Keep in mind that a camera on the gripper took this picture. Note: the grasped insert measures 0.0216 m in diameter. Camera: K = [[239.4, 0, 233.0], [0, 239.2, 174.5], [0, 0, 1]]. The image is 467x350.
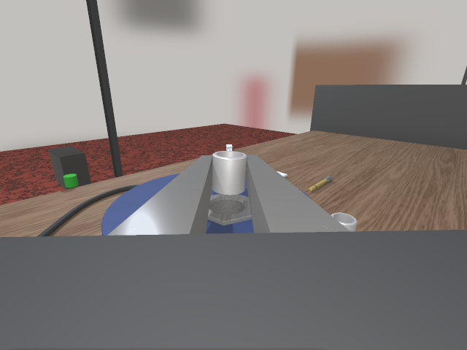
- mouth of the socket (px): [227, 204]
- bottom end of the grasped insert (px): [228, 188]
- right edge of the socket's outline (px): [245, 204]
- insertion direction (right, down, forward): [-0.01, 0.94, 0.34]
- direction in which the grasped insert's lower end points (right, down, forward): [-0.05, 0.95, 0.30]
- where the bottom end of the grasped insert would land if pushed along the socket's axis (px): [228, 199]
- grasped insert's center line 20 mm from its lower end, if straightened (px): [228, 159]
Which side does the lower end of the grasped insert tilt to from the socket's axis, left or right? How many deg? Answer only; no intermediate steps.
left, 2.2°
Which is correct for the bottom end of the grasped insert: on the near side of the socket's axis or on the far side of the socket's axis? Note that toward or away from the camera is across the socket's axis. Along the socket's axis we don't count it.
far side
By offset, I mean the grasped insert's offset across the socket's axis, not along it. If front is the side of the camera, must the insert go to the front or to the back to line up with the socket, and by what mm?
To the front, 8.1 mm.
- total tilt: 2.9°
